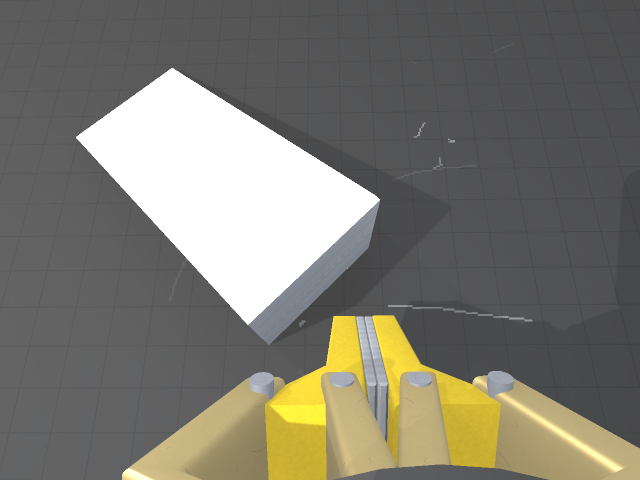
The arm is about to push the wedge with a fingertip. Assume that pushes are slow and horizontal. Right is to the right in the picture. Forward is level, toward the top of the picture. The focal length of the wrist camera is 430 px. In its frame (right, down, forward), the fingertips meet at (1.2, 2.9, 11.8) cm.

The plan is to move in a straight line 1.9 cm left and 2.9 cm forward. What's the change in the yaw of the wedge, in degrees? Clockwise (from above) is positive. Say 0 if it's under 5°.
0

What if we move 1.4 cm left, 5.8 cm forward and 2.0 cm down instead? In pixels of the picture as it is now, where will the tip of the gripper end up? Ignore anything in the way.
(316, 193)

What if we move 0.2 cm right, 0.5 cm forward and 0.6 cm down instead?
(366, 333)
